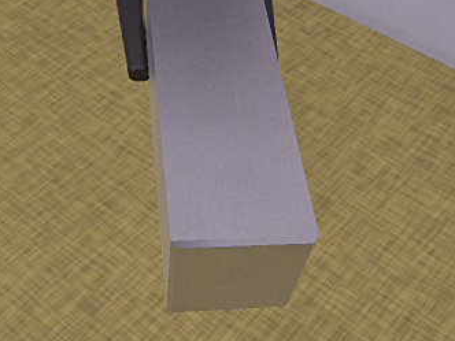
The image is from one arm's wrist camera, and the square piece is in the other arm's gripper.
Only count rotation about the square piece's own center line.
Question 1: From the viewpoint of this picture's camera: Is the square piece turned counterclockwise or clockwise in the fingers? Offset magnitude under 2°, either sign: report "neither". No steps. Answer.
Clockwise
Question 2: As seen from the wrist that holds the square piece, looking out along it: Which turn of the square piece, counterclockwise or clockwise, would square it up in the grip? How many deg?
Clockwise, 7°
